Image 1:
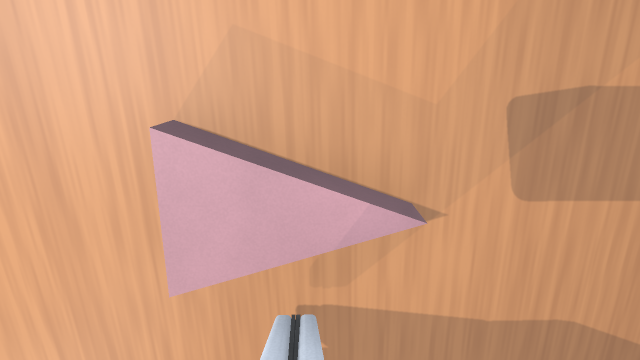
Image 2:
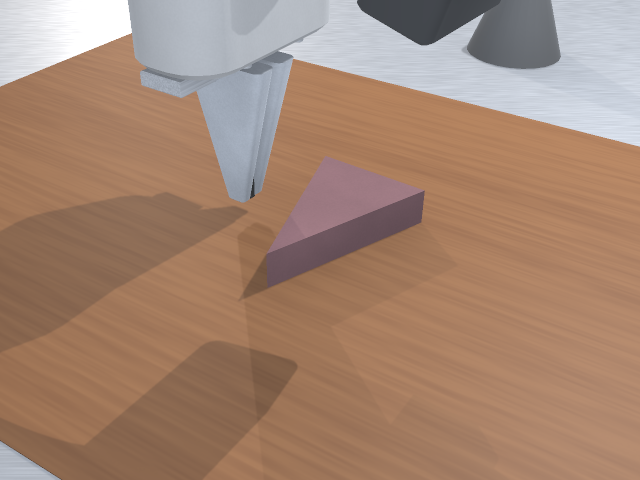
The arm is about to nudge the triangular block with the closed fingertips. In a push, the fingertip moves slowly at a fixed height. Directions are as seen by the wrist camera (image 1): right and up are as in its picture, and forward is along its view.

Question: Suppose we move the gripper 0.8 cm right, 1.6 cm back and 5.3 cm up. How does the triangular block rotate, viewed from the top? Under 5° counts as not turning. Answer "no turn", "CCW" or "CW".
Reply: CCW

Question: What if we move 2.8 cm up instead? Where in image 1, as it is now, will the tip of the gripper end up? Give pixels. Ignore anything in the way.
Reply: [296, 244]

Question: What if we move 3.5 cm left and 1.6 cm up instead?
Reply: [196, 279]
